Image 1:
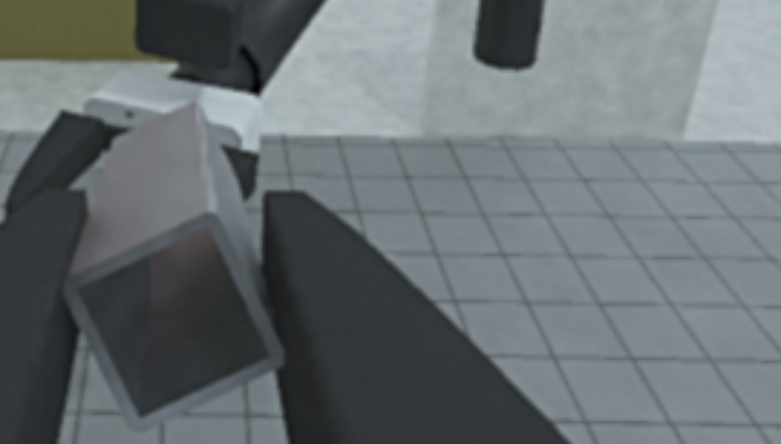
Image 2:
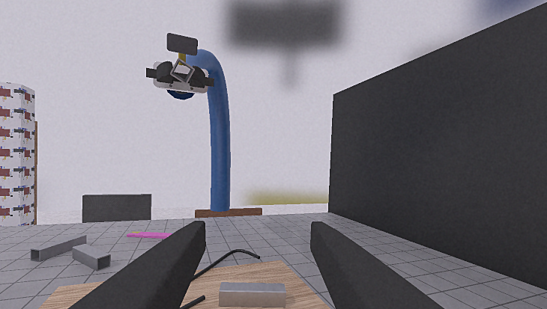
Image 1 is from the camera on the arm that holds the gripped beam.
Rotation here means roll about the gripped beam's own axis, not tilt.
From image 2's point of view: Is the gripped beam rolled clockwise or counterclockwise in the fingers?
Clockwise
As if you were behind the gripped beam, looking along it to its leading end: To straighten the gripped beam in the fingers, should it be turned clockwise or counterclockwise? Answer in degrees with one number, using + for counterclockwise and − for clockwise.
-26
